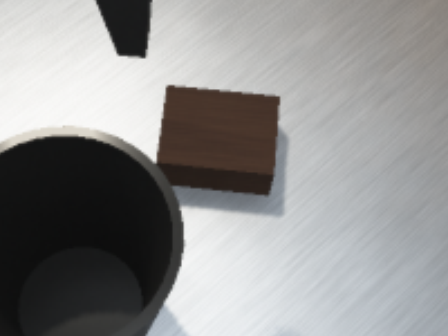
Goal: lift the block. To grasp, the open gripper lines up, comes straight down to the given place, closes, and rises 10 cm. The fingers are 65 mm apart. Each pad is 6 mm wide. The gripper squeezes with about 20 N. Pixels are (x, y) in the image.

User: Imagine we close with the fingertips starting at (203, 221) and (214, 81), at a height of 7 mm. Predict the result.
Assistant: It's held firmly, and lifts cleanly.
